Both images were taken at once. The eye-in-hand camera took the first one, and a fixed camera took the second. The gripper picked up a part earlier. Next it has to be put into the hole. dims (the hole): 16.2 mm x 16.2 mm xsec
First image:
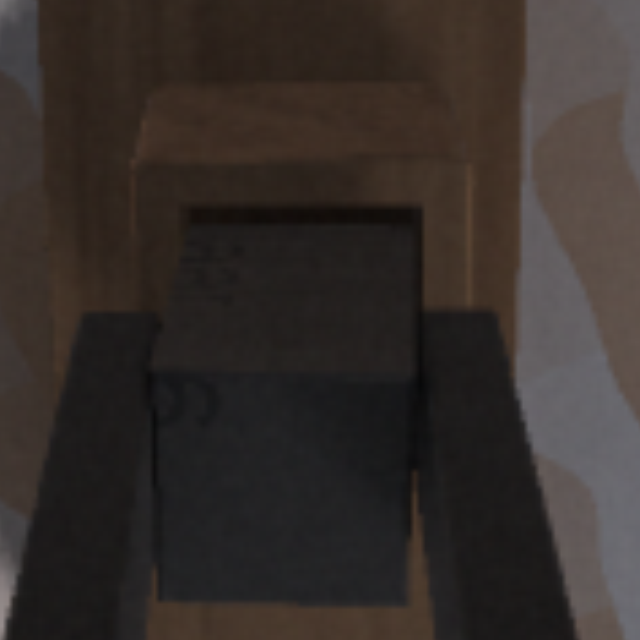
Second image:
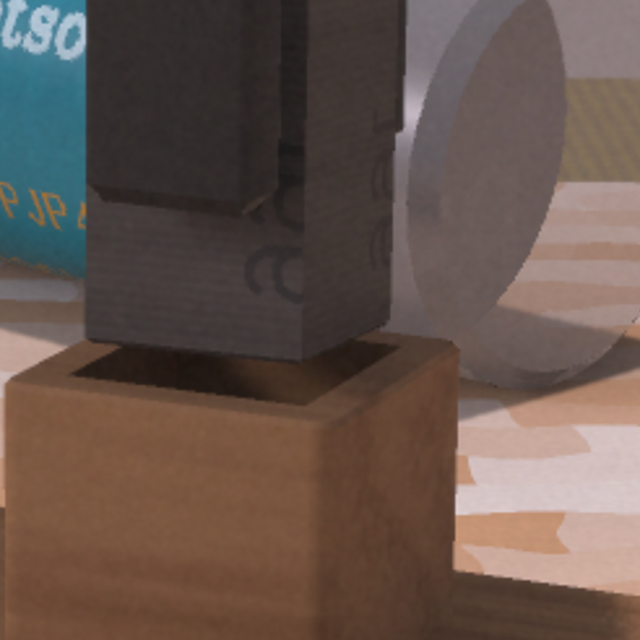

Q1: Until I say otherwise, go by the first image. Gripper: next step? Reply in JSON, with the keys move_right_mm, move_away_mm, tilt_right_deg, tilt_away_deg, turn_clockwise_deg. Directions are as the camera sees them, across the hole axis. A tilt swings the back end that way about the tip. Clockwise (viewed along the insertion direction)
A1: {"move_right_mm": 0.0, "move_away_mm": 0.1, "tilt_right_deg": 3, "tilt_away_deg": -1, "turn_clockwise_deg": 0}

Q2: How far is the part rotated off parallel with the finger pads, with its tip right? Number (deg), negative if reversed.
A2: 3
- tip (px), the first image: (302, 327)
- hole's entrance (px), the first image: (302, 319)
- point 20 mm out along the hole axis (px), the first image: (305, 441)
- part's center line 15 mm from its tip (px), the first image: (290, 422)
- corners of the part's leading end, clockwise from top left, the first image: (190, 221), (414, 224), (411, 429), (195, 426)
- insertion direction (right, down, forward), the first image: [0.02, -0.38, 0.92]
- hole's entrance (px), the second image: (238, 360)
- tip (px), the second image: (240, 334)
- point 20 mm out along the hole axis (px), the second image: (242, 54)
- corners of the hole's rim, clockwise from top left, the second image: (66, 375), (176, 317), (403, 346), (305, 406)
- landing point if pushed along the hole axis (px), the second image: (240, 360)
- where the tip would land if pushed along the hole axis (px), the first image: (302, 317)
